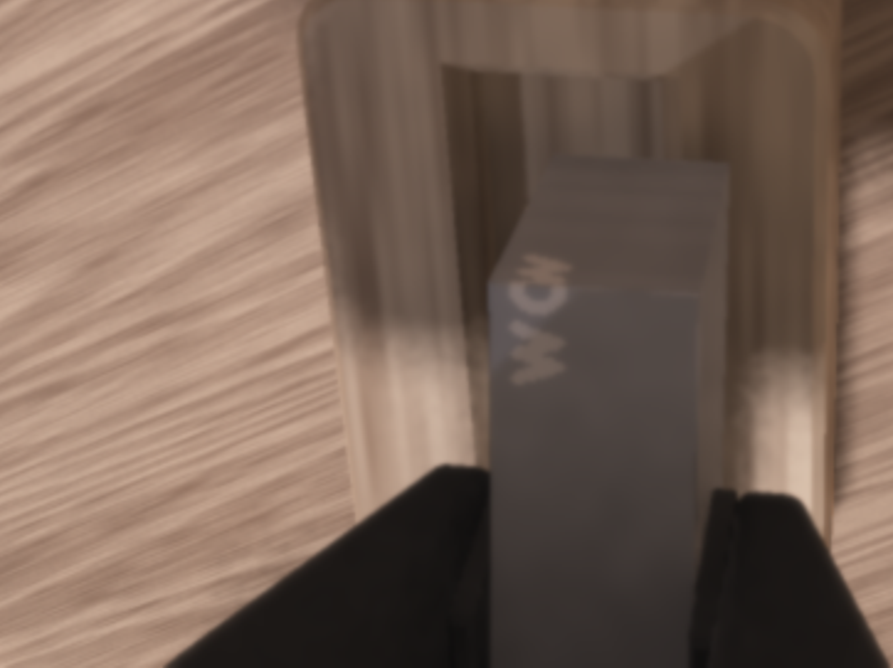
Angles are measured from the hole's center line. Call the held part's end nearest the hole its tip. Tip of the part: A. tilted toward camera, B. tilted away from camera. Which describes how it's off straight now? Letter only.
B

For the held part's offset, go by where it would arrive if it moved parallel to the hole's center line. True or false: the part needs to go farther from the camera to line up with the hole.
False

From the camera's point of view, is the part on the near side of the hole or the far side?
The far side.

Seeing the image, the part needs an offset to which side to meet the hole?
The left
